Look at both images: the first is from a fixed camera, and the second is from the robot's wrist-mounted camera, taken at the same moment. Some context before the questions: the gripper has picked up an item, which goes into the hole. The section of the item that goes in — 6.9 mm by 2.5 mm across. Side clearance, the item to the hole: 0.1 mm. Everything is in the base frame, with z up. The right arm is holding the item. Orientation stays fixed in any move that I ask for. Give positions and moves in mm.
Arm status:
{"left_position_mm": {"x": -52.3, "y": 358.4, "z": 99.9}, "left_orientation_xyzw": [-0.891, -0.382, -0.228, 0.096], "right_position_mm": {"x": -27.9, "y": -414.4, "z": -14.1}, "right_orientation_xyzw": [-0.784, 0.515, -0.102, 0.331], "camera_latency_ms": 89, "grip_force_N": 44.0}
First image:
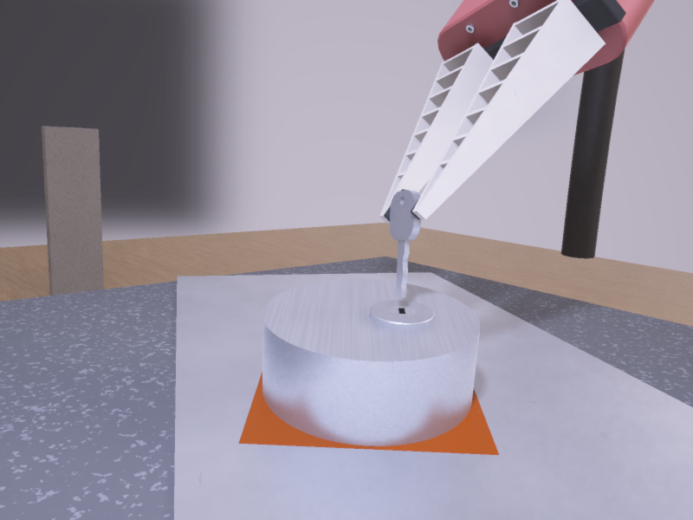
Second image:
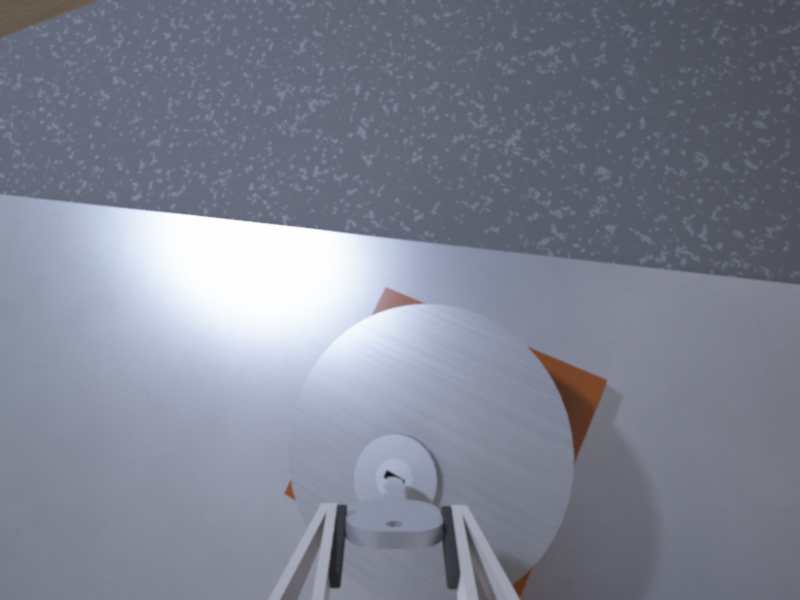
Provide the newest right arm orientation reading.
[-0.784, 0.515, -0.102, 0.331]
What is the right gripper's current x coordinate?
-27.9
